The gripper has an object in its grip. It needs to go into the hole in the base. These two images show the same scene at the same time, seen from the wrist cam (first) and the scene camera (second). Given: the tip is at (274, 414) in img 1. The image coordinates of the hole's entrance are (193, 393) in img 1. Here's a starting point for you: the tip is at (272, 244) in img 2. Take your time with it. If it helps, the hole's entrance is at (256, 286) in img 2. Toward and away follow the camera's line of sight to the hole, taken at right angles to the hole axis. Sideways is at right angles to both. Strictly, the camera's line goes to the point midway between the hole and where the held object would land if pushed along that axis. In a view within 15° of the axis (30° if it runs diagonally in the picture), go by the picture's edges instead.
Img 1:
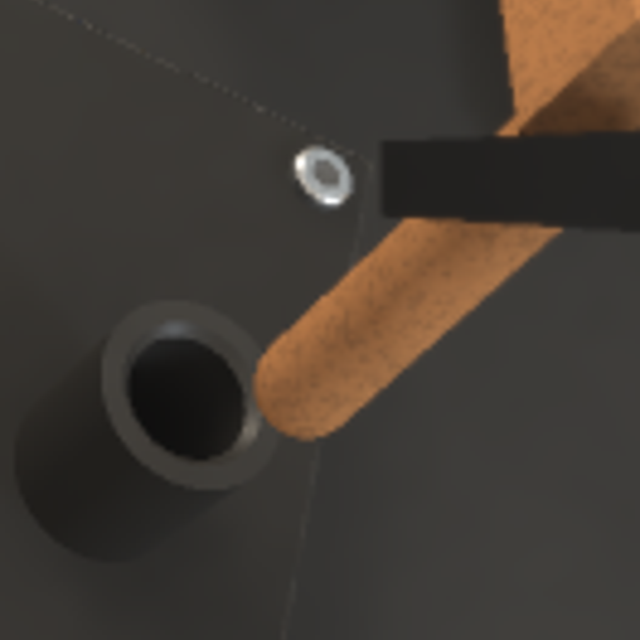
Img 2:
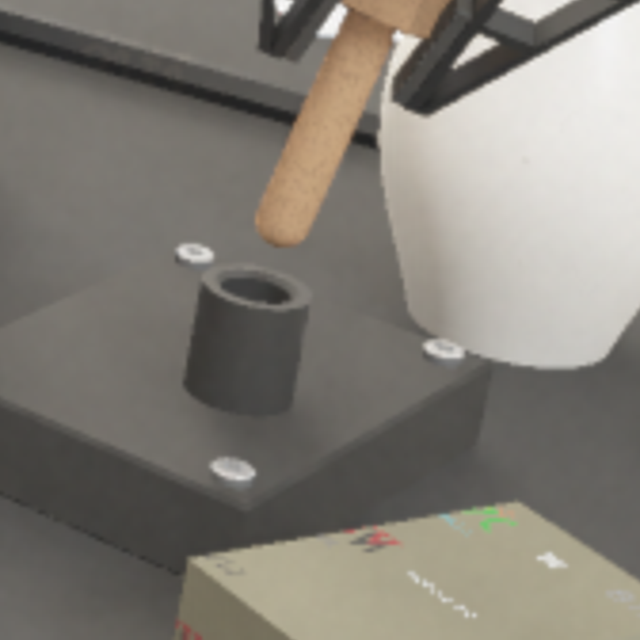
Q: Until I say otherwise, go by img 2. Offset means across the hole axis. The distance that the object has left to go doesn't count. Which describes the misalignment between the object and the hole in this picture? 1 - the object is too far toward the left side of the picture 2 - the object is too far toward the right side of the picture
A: 2
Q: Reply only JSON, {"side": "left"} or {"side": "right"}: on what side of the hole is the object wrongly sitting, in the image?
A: {"side": "right"}
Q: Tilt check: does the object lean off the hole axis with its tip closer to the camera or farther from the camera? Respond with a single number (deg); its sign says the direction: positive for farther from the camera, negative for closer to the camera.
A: -12
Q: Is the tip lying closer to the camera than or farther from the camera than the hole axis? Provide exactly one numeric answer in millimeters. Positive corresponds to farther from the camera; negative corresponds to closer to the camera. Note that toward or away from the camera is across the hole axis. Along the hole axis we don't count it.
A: -5.0
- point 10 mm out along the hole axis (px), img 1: (257, 338)
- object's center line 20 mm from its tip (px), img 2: (332, 110)
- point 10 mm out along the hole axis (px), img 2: (269, 219)
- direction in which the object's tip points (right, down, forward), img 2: [-0.37, 0.92, 0.14]
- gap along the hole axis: 8.4 mm
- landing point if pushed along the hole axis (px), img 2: (262, 301)
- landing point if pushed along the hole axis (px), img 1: (219, 457)
